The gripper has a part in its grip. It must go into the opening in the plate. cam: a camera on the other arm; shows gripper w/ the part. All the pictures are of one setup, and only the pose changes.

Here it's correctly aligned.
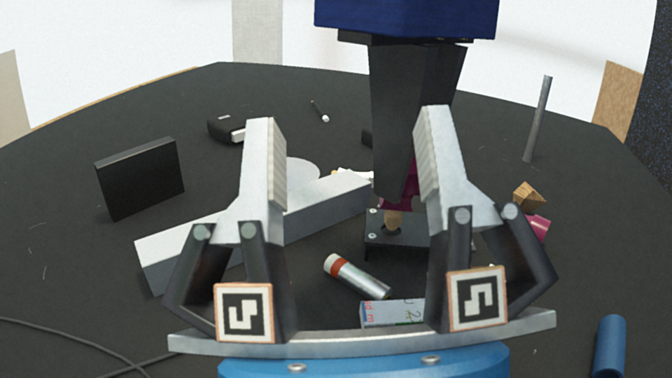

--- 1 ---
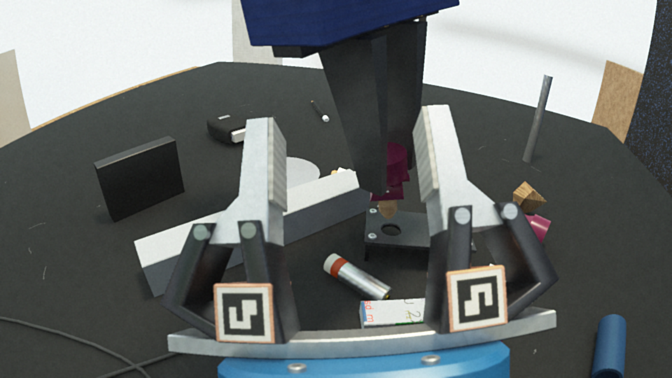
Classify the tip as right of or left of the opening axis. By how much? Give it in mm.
Left, 3.6 mm

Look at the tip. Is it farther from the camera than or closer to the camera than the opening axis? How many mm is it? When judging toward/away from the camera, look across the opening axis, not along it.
Farther, 3.3 mm
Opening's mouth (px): (391, 229)

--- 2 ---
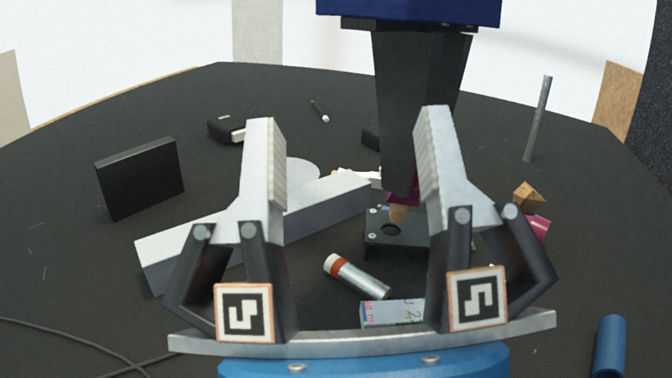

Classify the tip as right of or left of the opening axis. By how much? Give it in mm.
Right, 2.0 mm

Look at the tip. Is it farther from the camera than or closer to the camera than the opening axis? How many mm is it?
Closer, 1.2 mm
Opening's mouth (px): (391, 229)

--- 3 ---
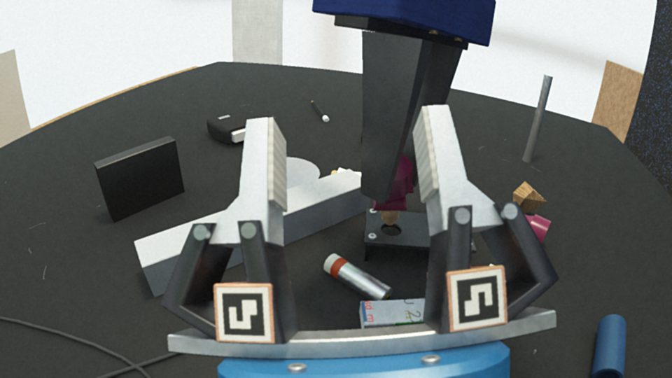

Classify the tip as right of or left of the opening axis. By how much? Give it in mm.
Left, 1.9 mm

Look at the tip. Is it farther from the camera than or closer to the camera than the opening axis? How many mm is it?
Farther, 4.9 mm
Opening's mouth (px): (391, 229)

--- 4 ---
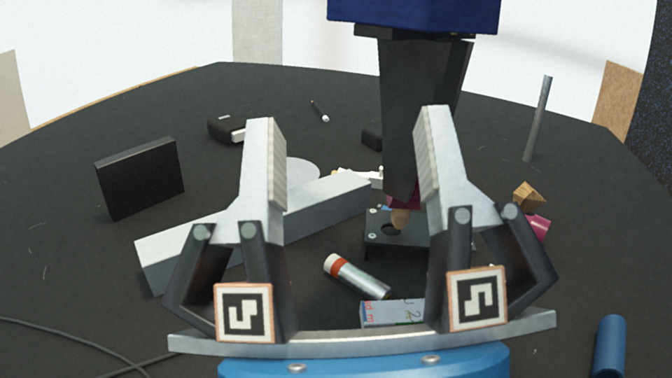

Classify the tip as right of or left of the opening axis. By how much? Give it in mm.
Right, 5.1 mm

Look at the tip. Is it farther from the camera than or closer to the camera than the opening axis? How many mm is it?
Closer, 1.9 mm
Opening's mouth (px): (391, 229)

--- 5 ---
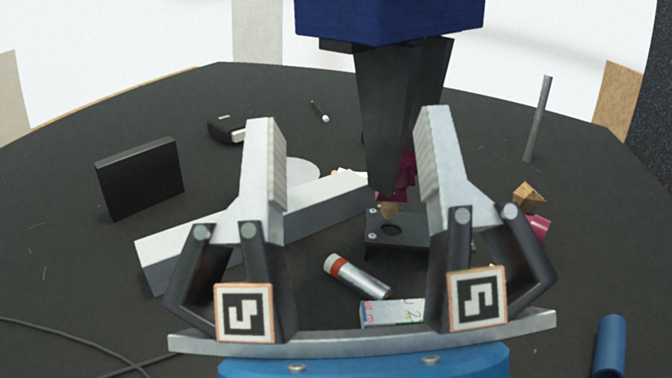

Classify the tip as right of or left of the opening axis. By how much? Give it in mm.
Left, 3.5 mm

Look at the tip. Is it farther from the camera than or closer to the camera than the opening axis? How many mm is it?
Farther, 10.5 mm
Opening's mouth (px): (391, 229)

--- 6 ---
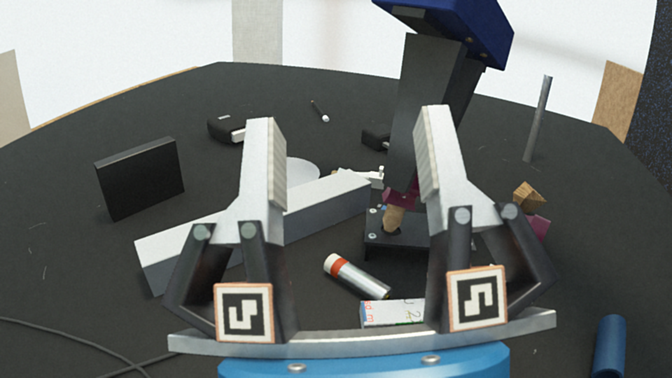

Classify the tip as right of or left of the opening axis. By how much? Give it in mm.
Left, 1.9 mm

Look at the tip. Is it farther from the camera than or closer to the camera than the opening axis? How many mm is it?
Closer, 5.0 mm
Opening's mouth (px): (391, 229)
